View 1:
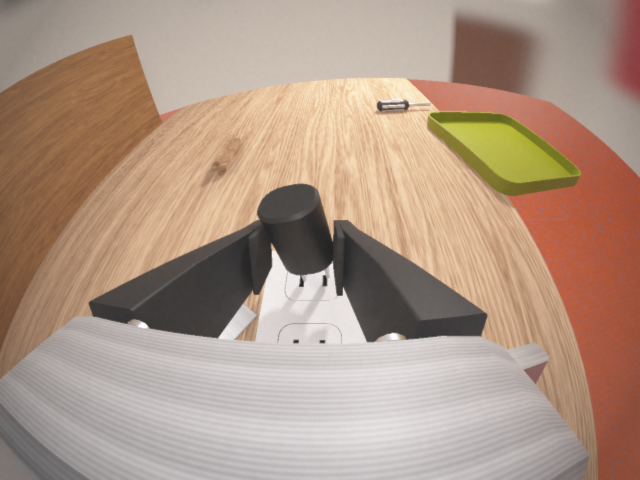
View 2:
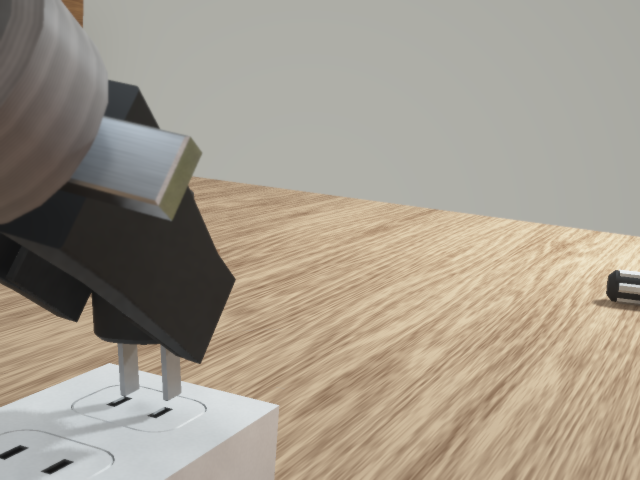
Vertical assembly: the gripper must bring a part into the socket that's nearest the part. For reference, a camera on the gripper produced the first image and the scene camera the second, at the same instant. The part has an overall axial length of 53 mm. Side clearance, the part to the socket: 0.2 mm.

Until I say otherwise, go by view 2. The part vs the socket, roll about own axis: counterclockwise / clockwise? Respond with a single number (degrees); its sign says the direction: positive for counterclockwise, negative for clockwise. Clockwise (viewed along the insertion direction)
3
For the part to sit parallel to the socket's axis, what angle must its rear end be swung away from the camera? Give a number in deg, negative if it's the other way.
-4
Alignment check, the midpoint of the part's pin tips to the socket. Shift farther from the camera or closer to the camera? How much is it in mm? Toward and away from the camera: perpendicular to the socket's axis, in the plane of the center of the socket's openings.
closer, 0.1 mm
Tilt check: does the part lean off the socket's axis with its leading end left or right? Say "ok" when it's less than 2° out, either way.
right
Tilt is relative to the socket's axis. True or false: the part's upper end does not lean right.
true
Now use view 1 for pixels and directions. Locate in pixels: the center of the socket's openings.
(313, 281)
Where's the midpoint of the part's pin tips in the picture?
(316, 275)
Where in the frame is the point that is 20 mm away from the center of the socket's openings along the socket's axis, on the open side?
(308, 258)
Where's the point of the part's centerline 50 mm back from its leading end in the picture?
(288, 204)
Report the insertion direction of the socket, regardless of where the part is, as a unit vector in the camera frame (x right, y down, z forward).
[0.11, 0.67, 0.73]
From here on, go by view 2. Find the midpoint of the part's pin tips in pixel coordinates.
(151, 395)
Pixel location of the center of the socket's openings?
(139, 406)
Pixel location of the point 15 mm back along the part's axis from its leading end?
(148, 337)
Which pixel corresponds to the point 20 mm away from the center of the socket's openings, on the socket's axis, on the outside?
(142, 331)
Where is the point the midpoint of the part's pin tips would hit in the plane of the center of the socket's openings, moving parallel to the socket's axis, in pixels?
(150, 406)
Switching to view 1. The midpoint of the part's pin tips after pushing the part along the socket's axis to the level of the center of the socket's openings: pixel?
(317, 278)
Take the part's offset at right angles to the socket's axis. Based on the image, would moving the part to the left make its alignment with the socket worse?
No
